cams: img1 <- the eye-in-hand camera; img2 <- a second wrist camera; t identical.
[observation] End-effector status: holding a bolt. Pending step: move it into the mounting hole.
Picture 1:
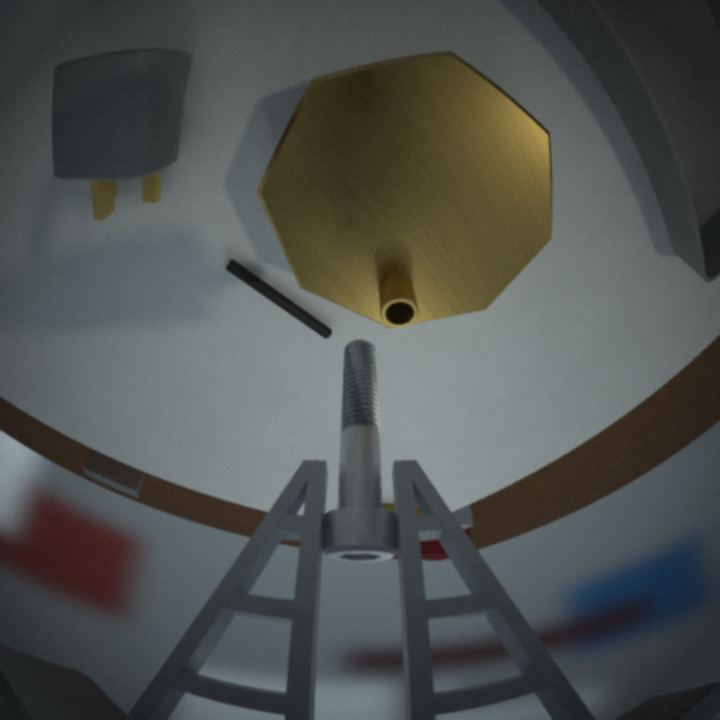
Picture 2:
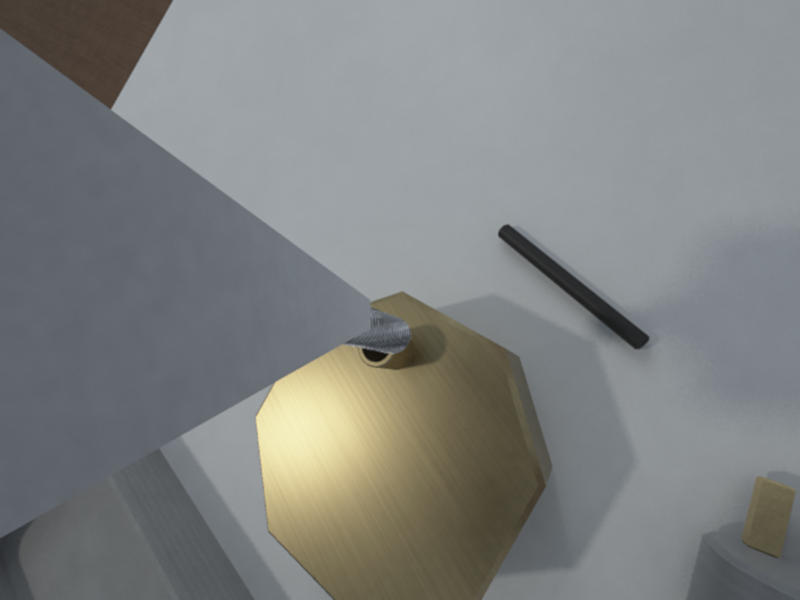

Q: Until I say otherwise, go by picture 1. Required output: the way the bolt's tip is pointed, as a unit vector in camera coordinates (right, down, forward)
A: [0.00, -0.71, 0.71]

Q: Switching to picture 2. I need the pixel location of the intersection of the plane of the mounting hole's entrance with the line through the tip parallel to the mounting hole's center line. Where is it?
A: [416, 342]

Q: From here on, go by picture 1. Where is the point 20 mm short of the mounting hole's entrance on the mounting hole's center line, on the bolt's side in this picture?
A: [406, 365]

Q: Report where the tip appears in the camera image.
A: [360, 350]

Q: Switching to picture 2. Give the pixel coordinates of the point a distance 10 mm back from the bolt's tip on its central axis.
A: [374, 329]

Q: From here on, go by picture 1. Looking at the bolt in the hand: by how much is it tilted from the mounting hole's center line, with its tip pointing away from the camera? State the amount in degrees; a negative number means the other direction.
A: 0

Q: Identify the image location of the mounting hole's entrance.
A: [399, 313]

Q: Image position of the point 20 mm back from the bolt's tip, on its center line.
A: [360, 417]

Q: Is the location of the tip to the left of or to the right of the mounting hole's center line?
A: left

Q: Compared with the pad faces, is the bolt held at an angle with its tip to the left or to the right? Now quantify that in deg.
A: 0°

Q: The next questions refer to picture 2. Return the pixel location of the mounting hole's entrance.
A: [376, 346]

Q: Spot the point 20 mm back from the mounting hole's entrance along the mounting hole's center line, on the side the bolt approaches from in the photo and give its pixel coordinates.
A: [335, 337]

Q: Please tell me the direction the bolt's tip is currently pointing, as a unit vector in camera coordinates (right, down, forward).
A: [0.38, 0.19, 0.90]

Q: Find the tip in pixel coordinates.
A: [394, 335]

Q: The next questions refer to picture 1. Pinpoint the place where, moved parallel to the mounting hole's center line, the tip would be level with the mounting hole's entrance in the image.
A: [360, 316]

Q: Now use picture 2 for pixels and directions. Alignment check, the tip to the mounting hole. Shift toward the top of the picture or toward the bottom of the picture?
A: down

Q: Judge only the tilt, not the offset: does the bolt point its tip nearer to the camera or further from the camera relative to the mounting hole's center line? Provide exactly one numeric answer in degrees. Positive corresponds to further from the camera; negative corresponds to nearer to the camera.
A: 0
